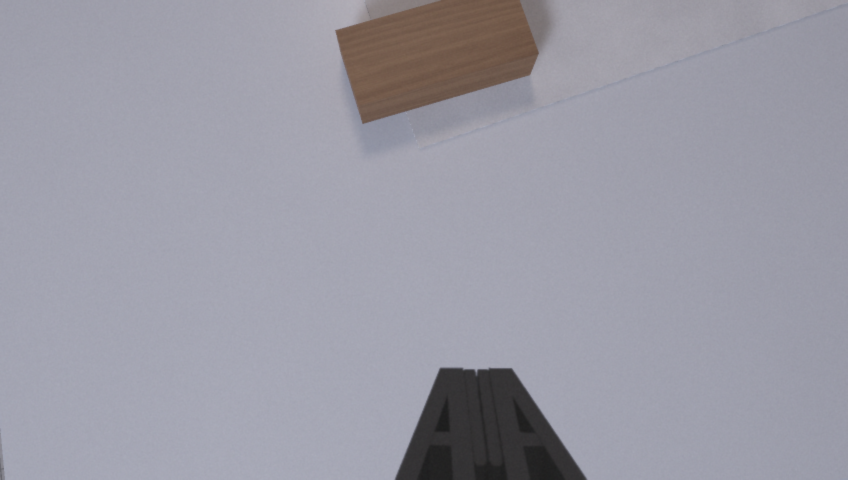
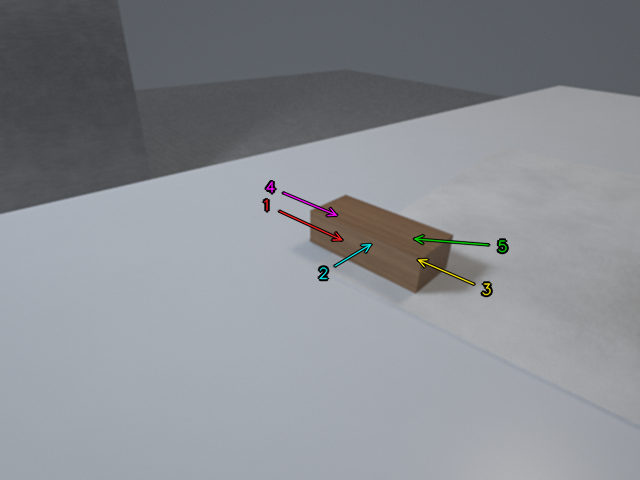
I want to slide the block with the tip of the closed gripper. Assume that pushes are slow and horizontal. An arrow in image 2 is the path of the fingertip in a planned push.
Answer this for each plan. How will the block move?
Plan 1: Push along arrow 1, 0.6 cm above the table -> It slides, and turns counterclockwise by about 10° (seen from above).
